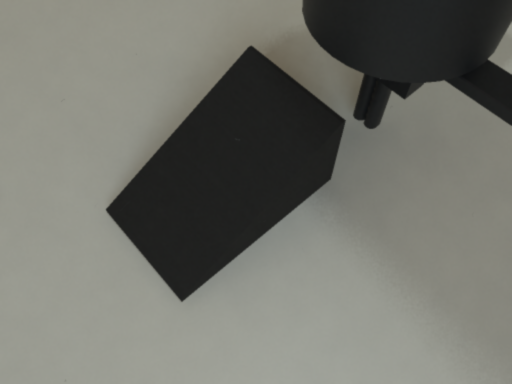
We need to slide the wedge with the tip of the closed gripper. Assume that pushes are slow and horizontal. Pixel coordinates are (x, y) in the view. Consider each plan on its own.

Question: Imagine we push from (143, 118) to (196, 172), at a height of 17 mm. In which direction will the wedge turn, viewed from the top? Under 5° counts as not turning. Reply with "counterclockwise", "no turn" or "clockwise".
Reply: counterclockwise

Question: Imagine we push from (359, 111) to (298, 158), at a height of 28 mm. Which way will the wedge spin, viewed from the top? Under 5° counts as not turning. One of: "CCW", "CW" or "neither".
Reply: CW

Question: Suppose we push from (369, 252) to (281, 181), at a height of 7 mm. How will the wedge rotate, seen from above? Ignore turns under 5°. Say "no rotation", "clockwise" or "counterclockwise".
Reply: counterclockwise

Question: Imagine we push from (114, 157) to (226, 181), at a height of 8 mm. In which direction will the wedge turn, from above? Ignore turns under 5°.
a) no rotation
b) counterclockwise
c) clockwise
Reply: b

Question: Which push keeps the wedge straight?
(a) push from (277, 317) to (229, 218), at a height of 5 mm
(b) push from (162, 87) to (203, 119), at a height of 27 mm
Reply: (b)

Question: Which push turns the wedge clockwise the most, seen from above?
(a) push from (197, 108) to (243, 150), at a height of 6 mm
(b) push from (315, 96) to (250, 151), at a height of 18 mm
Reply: (a)

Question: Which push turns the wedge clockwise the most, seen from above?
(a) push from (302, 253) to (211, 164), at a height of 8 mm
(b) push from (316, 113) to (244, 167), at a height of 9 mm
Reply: (a)
